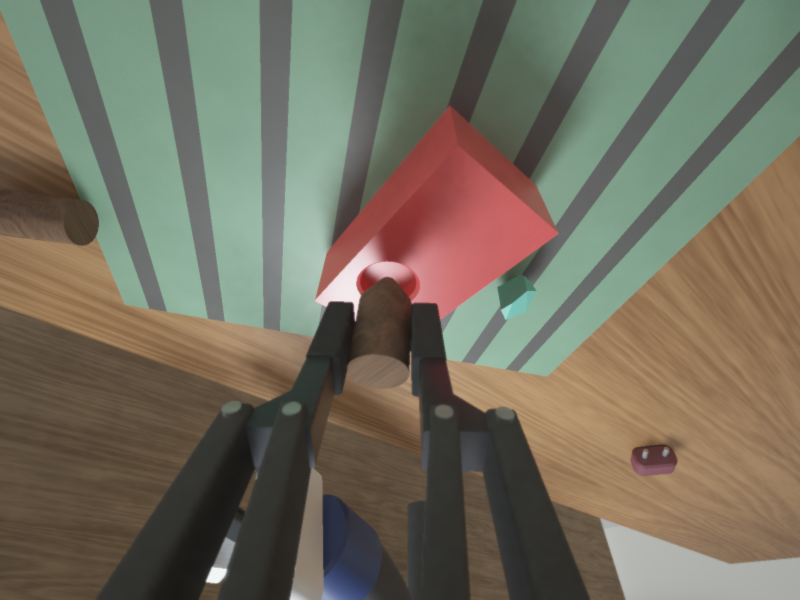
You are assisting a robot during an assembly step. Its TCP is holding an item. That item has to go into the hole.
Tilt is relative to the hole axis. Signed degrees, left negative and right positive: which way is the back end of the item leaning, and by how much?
-2°

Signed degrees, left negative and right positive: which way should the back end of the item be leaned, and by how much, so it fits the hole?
+2°

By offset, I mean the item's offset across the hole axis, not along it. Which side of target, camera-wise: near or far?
Near.

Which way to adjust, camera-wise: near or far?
Far.

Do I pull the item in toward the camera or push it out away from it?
Push it out away from the camera, 7.1 mm.
